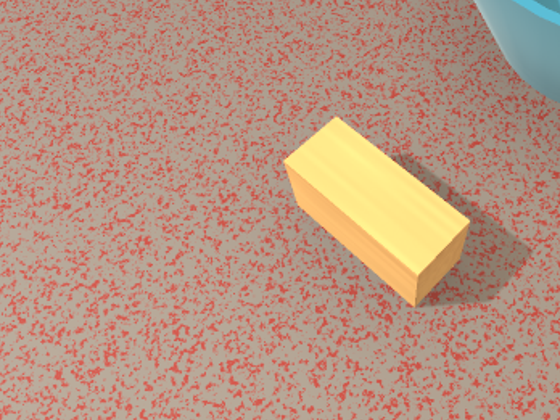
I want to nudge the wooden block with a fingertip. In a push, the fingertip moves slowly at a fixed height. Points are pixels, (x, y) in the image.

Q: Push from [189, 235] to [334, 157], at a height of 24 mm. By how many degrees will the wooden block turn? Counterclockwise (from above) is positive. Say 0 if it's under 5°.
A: -30
